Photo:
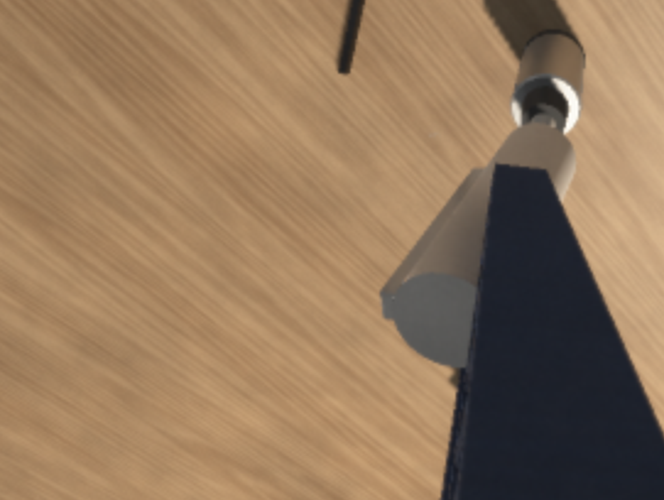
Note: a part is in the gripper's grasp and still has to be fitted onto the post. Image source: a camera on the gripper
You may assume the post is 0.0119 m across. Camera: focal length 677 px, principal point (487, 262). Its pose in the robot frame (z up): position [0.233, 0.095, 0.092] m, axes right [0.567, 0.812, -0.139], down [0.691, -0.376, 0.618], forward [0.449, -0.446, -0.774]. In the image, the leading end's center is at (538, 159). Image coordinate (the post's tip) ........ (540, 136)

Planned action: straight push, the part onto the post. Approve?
No. Tilt the part's back end 9° to the right and 6° further from the camera, pivoting on its leading end. Shift the part 6 mm further from the camera. Then push it straight on.

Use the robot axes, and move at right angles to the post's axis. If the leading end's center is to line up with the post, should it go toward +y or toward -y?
-y

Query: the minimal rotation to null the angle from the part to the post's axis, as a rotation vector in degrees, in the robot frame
[-3, 10, 0]

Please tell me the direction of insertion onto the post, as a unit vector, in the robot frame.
[0.00, 0.00, -1.00]

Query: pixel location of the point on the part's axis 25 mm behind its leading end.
(506, 215)

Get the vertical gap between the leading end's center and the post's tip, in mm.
21 mm

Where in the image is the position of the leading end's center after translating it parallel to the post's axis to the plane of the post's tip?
(546, 112)

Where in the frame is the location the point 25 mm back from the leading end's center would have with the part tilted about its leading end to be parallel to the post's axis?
(526, 231)
